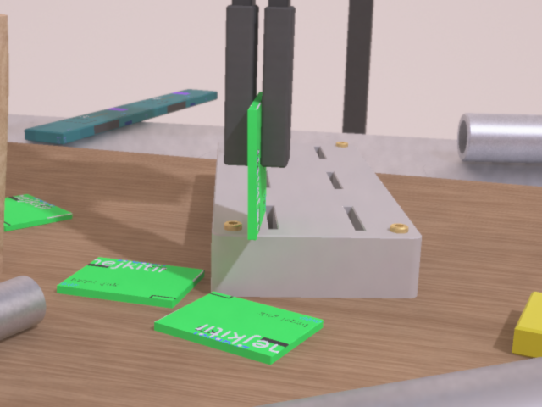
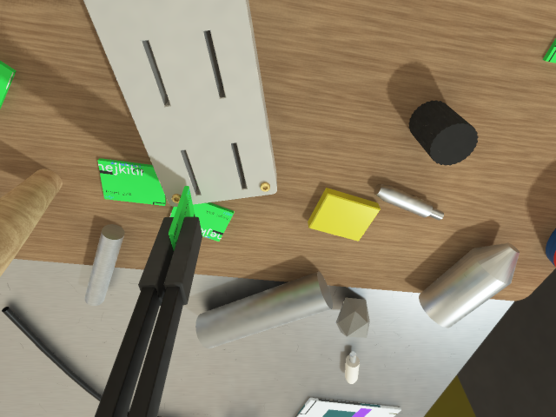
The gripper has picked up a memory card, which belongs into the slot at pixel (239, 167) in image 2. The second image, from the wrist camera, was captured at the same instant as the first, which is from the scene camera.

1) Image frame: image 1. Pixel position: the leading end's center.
x=257, y=224
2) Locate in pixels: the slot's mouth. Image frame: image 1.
x=353, y=217
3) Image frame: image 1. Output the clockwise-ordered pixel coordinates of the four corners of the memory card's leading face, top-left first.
x=258, y=210, x=266, y=210, x=256, y=240, x=247, y=240
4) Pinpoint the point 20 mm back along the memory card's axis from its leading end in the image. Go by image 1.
x=257, y=147
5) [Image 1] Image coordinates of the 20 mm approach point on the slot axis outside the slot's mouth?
x=357, y=146
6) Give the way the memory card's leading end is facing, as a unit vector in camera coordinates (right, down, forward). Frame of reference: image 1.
[-0.01, 0.95, 0.30]
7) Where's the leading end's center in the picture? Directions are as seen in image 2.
x=191, y=205
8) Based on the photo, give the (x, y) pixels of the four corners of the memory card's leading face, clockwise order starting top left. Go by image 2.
x=184, y=185, x=189, y=185, x=196, y=223, x=192, y=223
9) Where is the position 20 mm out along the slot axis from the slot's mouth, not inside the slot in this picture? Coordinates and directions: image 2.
x=236, y=191
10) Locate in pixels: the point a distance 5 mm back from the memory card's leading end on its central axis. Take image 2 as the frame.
x=189, y=212
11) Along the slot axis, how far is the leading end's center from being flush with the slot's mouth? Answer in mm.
2.4 mm
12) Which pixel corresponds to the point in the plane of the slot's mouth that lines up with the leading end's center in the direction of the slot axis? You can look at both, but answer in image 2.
x=191, y=202
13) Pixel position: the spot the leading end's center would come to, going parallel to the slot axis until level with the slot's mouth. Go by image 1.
x=257, y=233
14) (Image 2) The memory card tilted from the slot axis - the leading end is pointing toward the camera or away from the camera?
toward
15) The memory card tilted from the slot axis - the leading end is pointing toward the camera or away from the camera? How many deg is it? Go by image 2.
2.5° toward
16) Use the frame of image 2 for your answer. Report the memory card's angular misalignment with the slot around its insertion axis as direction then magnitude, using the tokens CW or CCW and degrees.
CW 8.0
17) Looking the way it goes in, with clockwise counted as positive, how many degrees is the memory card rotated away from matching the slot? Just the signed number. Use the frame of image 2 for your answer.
+8.0
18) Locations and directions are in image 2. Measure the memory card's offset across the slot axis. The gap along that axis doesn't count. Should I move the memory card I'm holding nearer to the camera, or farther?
I should move it nearer.
